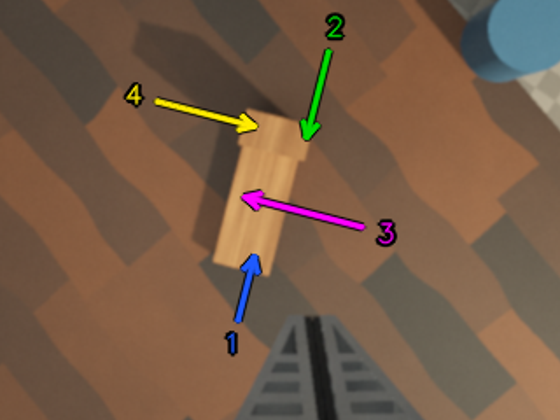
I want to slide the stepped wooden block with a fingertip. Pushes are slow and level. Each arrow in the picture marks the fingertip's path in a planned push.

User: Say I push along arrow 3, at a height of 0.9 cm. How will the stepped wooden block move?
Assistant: It slides, and turns clockwise by about 40° (seen from above).
